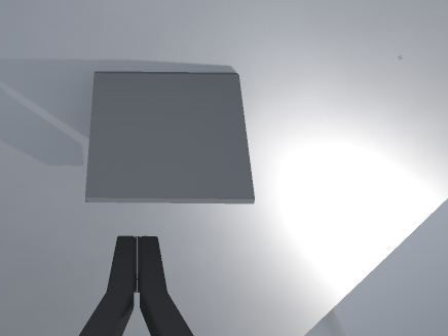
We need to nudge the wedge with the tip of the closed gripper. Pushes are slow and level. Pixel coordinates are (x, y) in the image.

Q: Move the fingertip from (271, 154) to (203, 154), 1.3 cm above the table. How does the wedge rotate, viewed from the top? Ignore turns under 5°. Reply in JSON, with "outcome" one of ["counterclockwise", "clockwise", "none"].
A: {"outcome": "clockwise"}

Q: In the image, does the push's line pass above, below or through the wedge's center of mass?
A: Below it

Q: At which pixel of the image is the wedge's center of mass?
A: (165, 136)

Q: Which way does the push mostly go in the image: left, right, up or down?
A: left
